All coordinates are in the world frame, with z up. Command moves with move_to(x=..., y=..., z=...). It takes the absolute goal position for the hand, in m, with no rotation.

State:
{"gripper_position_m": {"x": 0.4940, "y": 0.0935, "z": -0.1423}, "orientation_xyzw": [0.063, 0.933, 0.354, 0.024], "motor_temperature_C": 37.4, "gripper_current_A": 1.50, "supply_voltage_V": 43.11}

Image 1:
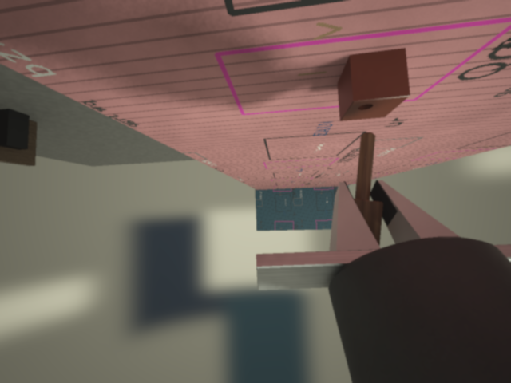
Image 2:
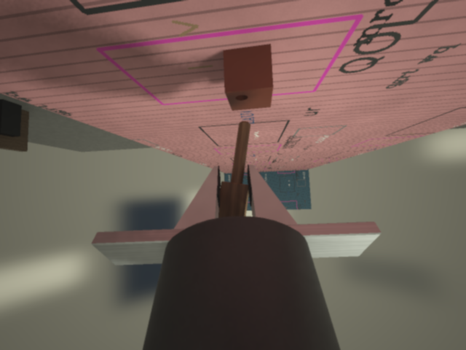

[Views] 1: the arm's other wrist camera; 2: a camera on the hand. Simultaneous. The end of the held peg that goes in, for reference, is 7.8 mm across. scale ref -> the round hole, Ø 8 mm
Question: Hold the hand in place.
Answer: move_to(x=0.4940, y=0.0935, z=-0.1423)
